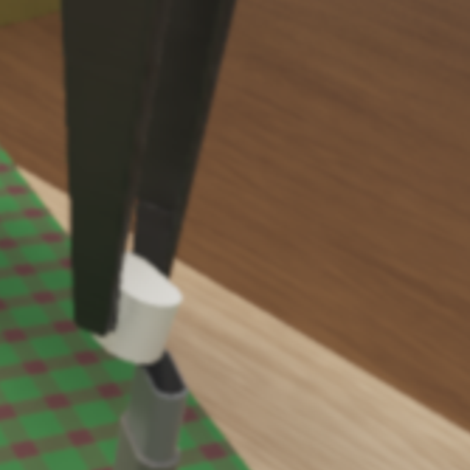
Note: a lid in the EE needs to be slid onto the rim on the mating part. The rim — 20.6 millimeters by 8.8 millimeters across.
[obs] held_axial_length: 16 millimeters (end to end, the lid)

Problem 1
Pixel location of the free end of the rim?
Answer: (162, 371)

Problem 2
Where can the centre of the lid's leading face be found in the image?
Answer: (116, 332)

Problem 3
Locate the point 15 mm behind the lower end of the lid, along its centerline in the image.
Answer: (134, 279)

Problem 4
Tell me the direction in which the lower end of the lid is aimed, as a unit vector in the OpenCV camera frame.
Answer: [-0.29, 0.79, 0.54]

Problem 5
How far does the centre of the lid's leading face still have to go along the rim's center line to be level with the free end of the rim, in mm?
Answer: 1.7 mm

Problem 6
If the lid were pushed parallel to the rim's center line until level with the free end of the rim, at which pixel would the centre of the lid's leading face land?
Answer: (115, 338)

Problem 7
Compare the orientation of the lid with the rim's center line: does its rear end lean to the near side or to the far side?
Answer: far side

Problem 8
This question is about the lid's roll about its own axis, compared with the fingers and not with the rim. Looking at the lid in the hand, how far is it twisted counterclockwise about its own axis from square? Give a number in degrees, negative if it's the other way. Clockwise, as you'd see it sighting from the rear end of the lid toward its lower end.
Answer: -26

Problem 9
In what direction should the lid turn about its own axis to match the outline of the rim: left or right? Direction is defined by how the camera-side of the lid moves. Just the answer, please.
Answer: left

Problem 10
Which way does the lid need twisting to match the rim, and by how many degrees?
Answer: Clockwise, 18°

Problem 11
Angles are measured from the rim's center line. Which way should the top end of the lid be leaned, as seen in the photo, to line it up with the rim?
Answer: Left

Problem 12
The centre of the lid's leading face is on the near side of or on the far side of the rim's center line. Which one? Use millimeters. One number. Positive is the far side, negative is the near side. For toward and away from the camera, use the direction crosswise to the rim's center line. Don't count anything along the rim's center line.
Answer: 10.2

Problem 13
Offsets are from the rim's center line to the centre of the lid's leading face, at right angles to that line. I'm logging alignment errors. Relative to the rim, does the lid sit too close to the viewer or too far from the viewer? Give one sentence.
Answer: It sits too far from the viewer.
